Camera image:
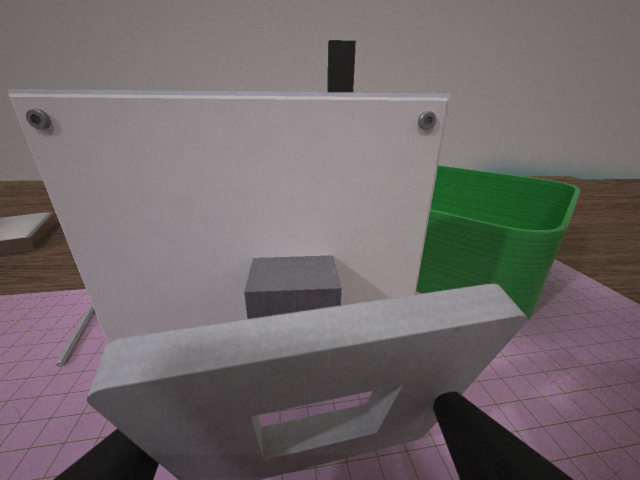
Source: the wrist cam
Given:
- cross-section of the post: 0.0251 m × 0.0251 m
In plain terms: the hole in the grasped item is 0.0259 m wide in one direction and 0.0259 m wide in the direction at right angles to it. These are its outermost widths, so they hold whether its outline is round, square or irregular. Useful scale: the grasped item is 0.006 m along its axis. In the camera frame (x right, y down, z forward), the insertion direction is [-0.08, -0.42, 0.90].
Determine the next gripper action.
Tilt the grasped item's tail end 7.5° to the left and 16.2° toward the viewer, pivoting on its leading end. Move the grasped item 5.0 mm to the left and 1.0 mm away from the viewer. Then guide it straight on.
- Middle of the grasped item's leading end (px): (319, 392)
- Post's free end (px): (294, 328)
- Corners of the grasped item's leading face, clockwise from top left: (97, 340), (505, 280), (411, 414), (200, 463)
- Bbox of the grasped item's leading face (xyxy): [97, 280, 505, 463]
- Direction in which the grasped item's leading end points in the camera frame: [-0.21, -0.64, 0.74]
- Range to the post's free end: 8.4 cm
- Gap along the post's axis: 21.1 mm
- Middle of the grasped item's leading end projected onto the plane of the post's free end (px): (313, 323)
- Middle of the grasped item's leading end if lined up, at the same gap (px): (295, 397)
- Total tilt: 17.8°
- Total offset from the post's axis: 5.1 mm
